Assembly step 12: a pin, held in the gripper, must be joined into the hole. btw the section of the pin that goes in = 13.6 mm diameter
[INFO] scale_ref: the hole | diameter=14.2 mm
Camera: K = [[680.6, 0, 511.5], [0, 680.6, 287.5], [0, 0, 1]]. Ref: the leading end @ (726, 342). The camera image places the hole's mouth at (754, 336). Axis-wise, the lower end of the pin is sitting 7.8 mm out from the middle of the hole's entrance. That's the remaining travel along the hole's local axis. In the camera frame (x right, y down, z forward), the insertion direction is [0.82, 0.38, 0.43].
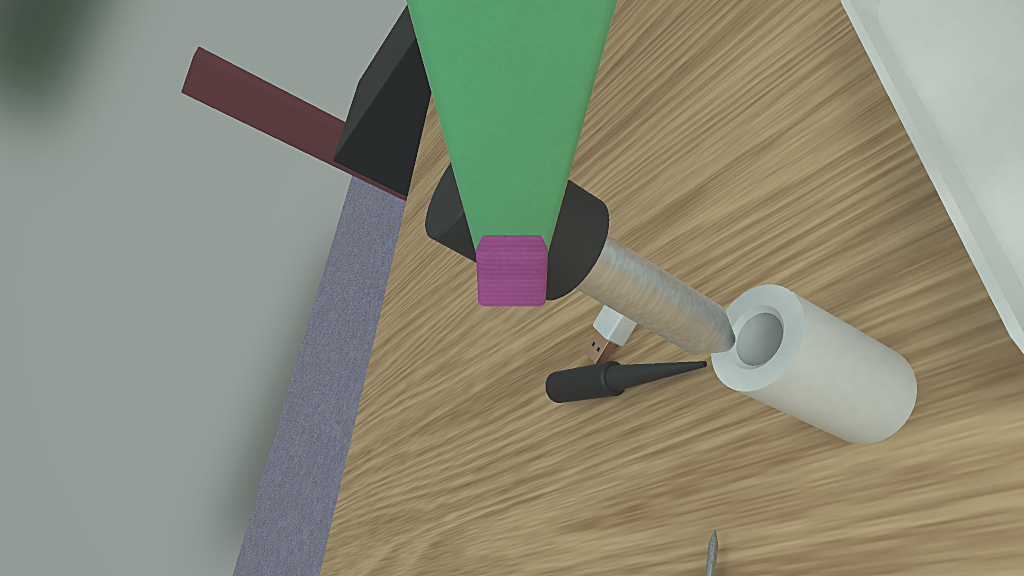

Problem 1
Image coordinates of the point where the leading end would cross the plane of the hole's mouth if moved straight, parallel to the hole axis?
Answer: (748, 352)
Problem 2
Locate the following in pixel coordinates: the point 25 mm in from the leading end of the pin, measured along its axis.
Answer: (654, 299)
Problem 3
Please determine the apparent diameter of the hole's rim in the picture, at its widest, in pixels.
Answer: 57 px
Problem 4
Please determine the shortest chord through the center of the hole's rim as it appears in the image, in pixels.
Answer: 42 px
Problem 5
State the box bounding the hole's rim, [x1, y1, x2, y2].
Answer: [732, 310, 778, 363]
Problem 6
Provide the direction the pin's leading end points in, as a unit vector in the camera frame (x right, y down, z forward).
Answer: [0.80, 0.43, 0.42]
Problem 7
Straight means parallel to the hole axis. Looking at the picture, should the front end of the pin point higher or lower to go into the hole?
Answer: higher
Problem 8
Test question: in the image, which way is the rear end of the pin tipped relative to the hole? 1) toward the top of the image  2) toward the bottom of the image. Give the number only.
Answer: 1
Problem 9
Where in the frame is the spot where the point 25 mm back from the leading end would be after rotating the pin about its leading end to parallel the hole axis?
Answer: (651, 304)
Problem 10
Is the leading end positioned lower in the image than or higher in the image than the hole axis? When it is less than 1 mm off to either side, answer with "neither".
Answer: Lower
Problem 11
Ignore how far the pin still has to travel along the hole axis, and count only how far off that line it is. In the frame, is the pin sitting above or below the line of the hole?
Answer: Below
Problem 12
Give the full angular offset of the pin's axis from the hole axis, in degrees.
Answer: 3°
